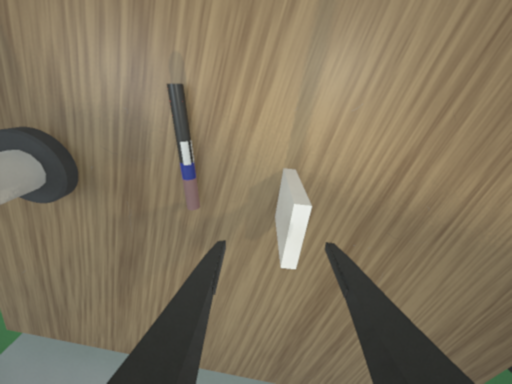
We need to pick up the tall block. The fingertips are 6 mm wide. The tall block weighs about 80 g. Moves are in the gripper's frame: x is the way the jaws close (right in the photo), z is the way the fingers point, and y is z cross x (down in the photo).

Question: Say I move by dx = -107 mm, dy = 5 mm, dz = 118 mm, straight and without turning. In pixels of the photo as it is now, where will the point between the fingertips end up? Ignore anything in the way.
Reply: (178, 181)

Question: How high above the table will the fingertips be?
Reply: 14 mm

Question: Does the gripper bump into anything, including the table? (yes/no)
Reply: no

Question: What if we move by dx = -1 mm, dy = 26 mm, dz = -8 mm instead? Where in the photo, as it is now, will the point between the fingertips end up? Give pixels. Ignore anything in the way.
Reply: (272, 283)

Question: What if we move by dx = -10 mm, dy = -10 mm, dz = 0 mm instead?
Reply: (259, 231)
